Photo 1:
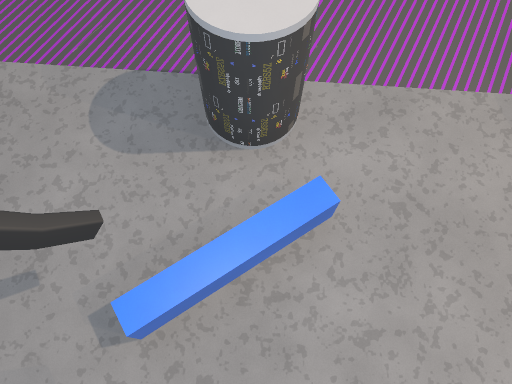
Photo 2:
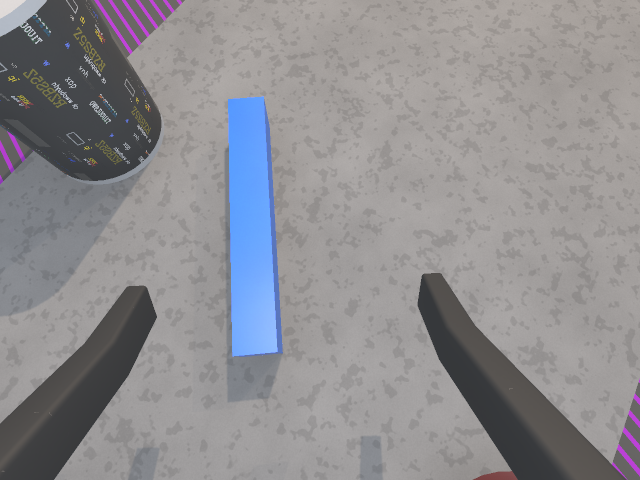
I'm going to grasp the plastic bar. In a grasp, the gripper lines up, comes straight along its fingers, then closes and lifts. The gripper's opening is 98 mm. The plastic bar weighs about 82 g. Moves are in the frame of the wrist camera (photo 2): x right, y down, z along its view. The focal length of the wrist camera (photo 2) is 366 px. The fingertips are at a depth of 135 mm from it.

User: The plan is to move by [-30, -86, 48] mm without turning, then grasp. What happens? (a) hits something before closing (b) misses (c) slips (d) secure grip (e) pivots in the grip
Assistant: b

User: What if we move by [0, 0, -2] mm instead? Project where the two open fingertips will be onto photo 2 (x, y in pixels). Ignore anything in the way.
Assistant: [150, 303] and [420, 291]

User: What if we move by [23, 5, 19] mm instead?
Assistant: [227, 305] and [461, 295]

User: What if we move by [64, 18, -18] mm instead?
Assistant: [329, 369] and [633, 354]
